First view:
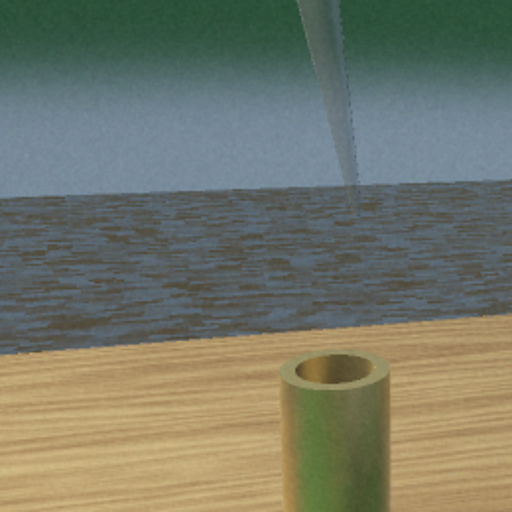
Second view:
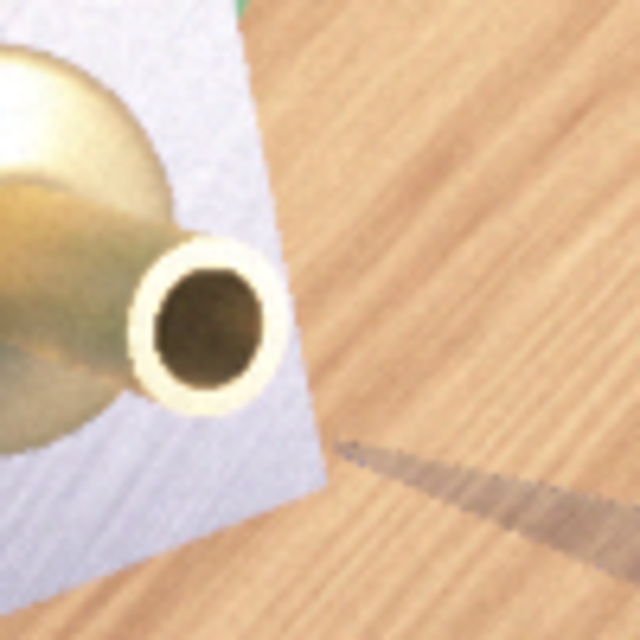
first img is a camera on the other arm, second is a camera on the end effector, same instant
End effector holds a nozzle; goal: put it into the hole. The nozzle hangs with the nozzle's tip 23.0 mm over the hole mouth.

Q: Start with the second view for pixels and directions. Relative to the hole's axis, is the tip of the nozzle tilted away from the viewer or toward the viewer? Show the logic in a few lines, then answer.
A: If it were straight, the nozzle would be seen about 35° from end-on
It's seen about 49° from end-on
Its tail end leans 49 - 35 = 14° away from the viewer, so its tip points toward the viewer
Answer: Toward
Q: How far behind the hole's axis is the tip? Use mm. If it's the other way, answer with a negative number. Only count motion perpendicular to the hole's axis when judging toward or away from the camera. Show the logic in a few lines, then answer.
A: The second view: tip at (337, 446), hole at (209, 328)
The first view: tip at (357, 215), hole at (335, 368)
Let g be the gap along the axis, d the offset away from the second view's camera, and s the offset downward in the second view
s ≈ 6.2 mm
In the second view it looks 13.6 mm out along the axis: 0.52 g + 0.85 d - 0.02 s = 13.6
In the first view it looks 23.4 mm out along the axis: 0.93 g + 0.3 d + 0.22 s = 23.4
Solving: g = 23.0 mm, d = 2.1 mm
Answer: 2.1
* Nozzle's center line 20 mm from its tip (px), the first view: (334, 86)
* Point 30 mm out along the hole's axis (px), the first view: (332, 178)
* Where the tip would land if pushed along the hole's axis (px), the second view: (206, 396)
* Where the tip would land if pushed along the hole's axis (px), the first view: (359, 355)
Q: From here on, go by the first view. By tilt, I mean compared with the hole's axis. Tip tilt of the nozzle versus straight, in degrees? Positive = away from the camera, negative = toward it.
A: -10°
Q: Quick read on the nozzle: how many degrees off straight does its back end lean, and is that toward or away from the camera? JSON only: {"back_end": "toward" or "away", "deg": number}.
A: {"back_end": "away", "deg": 10}
